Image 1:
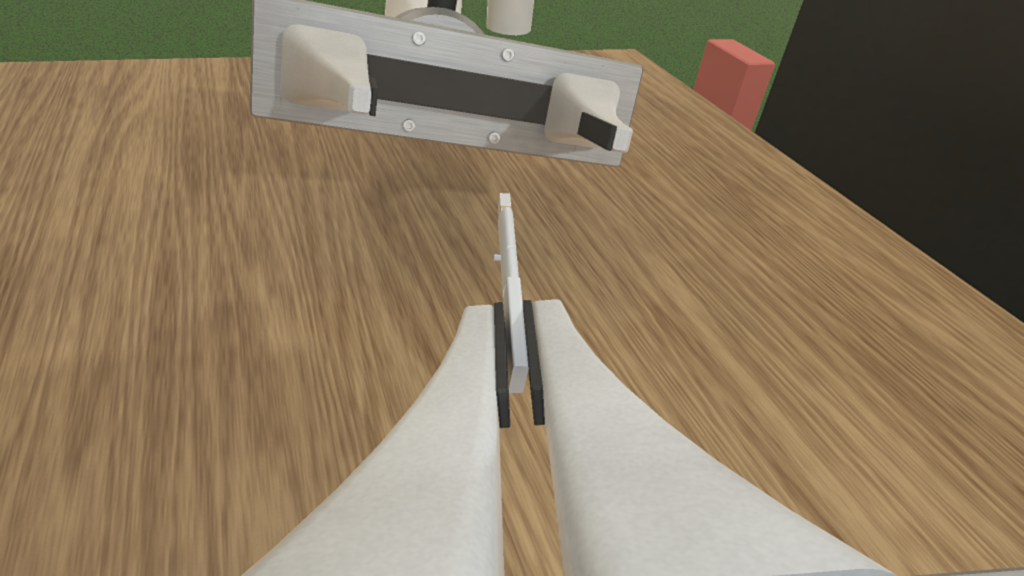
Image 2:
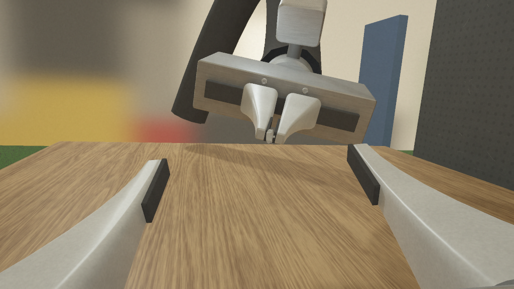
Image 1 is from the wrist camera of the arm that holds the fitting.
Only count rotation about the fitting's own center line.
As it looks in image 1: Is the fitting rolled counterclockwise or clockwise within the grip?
clockwise

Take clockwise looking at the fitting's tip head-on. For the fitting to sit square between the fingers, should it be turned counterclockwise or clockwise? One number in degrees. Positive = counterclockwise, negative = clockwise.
-10

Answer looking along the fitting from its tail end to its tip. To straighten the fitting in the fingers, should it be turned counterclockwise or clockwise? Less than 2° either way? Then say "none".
counterclockwise
